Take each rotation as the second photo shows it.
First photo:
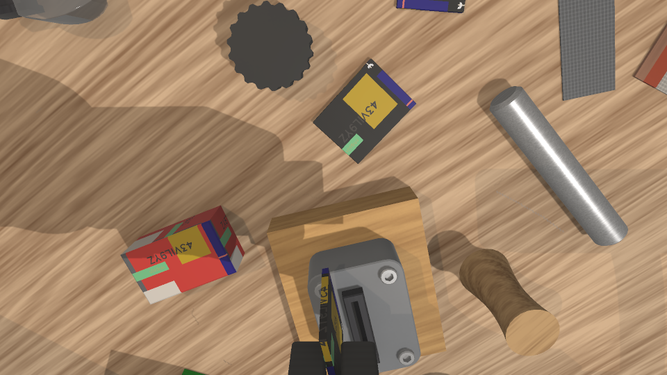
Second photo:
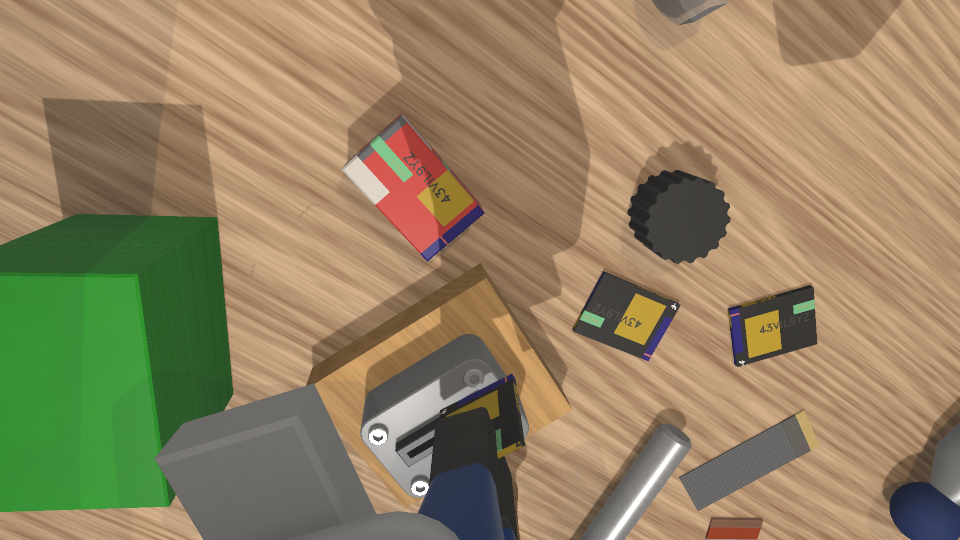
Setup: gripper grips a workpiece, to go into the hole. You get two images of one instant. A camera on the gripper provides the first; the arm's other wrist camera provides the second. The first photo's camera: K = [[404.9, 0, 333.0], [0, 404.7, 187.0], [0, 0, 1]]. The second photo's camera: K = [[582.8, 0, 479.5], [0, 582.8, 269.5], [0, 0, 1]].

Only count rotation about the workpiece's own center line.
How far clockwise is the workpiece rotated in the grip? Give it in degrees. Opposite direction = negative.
-12

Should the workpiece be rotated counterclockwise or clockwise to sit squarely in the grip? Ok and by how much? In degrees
Clockwise, 12°
